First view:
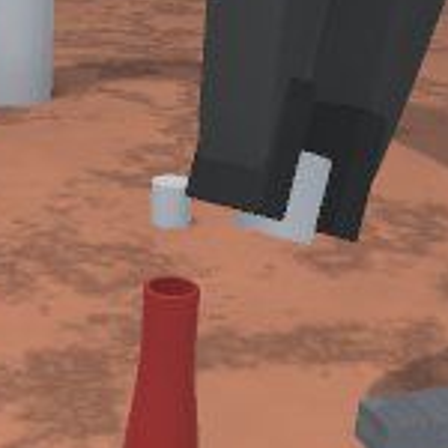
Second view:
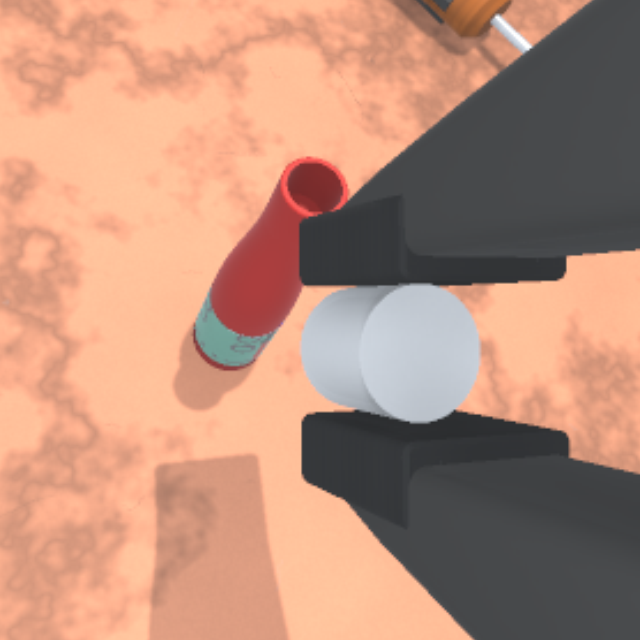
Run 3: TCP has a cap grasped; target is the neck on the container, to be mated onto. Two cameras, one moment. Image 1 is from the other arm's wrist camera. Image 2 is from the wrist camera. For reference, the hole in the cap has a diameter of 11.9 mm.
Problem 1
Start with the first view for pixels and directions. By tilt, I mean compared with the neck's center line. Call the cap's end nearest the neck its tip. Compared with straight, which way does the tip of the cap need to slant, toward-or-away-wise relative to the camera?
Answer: Away from the camera
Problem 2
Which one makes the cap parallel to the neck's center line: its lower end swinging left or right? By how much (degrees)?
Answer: right, 10°
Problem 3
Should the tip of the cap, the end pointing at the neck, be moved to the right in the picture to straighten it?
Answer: Yes
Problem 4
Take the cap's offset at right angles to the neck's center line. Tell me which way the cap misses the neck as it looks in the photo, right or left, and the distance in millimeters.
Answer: Right, 18.5 millimeters
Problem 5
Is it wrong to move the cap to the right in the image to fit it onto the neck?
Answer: Yes
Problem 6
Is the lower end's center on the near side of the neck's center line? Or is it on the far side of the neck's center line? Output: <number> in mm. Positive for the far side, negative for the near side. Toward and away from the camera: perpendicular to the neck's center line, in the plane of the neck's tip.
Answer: 19.4
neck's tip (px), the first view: (172, 286)
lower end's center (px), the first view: (271, 235)
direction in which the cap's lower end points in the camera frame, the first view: [-0.24, 0.96, 0.15]
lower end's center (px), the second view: (354, 347)
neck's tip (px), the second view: (315, 187)
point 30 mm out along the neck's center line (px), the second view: (385, 65)
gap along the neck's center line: 4.8 mm
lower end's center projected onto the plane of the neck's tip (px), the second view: (343, 357)
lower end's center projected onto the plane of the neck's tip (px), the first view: (269, 257)
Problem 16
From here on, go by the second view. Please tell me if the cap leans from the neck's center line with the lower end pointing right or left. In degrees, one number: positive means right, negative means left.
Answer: -8
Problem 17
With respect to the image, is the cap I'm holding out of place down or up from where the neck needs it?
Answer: down
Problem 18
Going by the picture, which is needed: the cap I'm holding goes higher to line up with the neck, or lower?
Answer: higher
